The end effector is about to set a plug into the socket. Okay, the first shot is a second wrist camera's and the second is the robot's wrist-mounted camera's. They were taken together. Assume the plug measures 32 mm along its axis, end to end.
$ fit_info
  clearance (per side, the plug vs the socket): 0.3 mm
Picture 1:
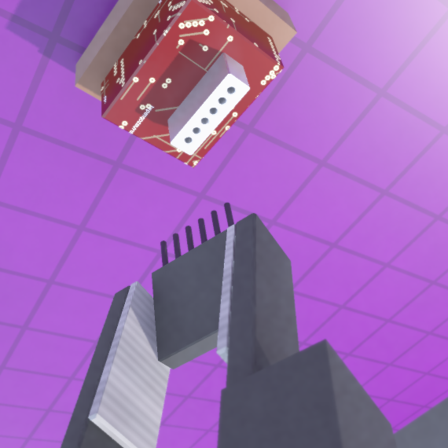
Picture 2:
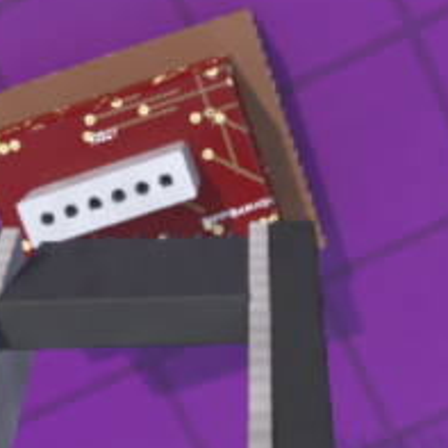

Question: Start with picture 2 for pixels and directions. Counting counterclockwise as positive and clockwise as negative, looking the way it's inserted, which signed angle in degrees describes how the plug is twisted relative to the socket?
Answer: -17°
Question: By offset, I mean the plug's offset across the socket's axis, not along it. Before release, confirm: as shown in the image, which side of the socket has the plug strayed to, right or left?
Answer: Right
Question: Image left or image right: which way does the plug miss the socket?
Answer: Image right
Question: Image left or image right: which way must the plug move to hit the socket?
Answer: Image left
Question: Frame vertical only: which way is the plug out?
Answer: Toward the top
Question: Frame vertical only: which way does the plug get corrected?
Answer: Toward the bottom
